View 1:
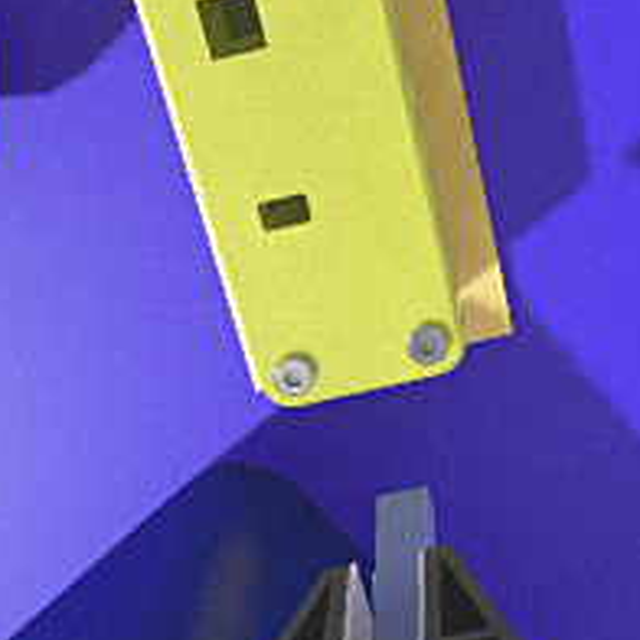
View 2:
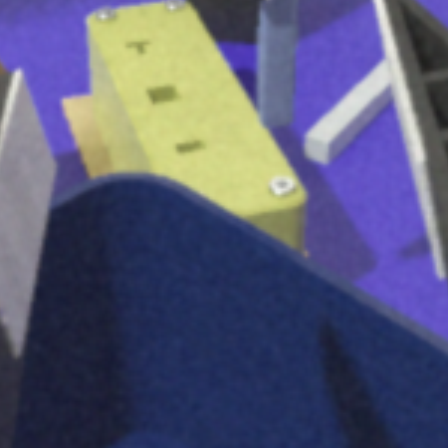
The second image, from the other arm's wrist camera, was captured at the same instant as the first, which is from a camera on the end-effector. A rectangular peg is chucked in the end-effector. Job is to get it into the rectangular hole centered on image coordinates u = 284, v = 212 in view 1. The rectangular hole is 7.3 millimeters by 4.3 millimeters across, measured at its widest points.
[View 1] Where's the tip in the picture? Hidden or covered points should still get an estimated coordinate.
(405, 503)

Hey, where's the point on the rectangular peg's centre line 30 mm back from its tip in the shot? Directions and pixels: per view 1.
(406, 616)

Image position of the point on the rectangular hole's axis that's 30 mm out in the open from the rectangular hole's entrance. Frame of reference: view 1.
(265, 272)

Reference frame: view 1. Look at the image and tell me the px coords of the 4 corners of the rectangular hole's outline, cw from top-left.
(255, 203), (305, 191), (313, 221), (263, 233)

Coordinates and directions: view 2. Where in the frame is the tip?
(275, 122)

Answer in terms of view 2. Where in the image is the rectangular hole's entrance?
(190, 146)

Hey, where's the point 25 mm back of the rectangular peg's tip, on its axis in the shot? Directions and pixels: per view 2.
(278, 18)

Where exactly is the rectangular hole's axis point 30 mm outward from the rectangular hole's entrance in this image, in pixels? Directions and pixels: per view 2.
(188, 39)

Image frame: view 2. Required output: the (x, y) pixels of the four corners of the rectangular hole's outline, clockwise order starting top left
(173, 144), (202, 139), (207, 149), (178, 154)

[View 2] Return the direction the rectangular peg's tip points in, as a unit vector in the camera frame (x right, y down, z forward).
[0.01, 0.86, 0.50]

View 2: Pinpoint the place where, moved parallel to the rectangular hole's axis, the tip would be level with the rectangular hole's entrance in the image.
(273, 226)

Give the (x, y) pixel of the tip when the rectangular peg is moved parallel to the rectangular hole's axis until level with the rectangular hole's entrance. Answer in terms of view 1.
(404, 425)

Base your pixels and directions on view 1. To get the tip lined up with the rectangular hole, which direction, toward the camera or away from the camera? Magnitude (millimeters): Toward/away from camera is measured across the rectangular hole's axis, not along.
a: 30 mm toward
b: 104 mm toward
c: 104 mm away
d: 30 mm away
a
